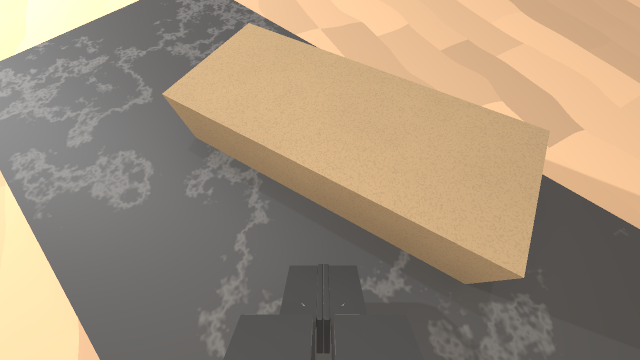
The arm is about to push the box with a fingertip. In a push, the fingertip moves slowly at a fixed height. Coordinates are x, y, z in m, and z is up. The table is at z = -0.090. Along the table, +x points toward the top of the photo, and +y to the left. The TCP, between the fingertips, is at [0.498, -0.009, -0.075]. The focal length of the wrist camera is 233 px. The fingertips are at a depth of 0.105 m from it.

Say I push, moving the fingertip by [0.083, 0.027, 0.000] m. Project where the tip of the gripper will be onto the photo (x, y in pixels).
[278, 131]

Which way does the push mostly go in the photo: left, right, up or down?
up

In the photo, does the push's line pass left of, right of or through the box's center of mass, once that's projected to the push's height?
Left of it

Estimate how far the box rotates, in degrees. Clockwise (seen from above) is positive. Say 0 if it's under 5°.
17

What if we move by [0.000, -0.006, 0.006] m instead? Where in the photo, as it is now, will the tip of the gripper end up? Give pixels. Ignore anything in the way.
[336, 277]

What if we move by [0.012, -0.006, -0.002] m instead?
[335, 251]

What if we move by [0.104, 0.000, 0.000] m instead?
[322, 105]

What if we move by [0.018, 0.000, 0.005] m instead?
[322, 234]

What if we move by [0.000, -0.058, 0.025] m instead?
[487, 272]
